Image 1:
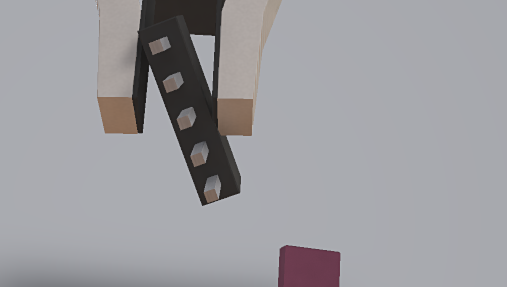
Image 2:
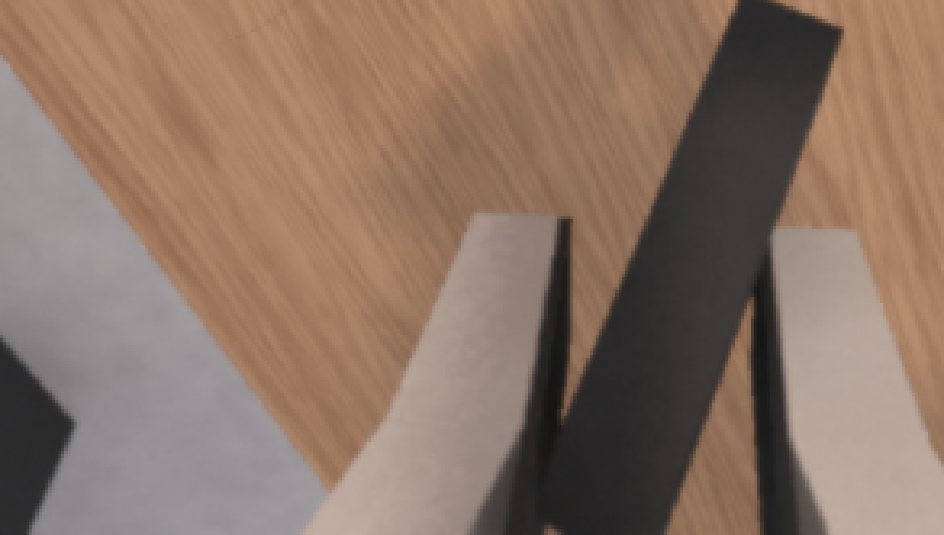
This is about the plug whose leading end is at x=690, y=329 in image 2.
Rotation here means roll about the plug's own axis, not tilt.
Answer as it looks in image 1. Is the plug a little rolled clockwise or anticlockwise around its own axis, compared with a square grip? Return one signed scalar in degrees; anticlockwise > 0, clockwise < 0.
21
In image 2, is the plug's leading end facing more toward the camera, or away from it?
away
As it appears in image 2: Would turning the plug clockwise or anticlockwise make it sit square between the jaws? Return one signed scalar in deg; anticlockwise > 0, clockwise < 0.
21
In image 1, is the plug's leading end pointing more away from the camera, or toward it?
toward
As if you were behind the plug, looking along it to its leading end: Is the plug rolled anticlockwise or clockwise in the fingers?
clockwise
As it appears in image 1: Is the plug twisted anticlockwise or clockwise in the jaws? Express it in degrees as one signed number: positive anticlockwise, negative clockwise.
21
